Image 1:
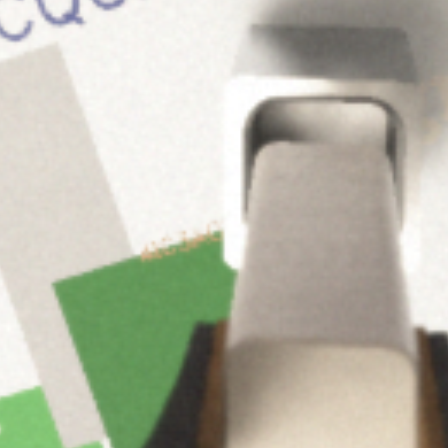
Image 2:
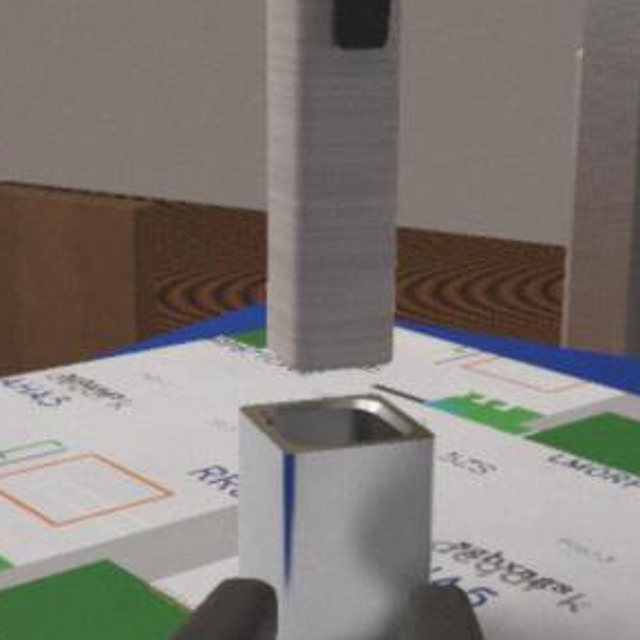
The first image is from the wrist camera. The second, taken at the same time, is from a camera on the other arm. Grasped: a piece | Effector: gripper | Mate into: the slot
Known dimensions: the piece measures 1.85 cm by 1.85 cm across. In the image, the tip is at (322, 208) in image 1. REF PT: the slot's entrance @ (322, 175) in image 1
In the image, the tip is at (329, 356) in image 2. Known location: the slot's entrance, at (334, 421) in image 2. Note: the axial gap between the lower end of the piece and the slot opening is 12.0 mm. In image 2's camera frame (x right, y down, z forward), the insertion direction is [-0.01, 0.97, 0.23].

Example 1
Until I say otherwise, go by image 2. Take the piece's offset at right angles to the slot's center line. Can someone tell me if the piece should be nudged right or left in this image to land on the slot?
It should be nudged right.

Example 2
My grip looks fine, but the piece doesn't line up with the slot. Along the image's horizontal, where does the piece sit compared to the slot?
To the left of it.

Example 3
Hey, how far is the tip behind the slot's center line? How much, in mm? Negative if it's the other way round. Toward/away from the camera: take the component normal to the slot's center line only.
-0.4
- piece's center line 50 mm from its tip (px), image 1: (321, 349)
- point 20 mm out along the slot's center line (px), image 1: (322, 218)
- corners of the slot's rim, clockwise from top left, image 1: (249, 102), (397, 106), (395, 249), (249, 244)
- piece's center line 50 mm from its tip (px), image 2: (333, 64)
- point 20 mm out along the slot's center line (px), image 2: (336, 310)
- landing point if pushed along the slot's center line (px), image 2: (328, 422)
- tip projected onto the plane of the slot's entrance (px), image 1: (322, 183)
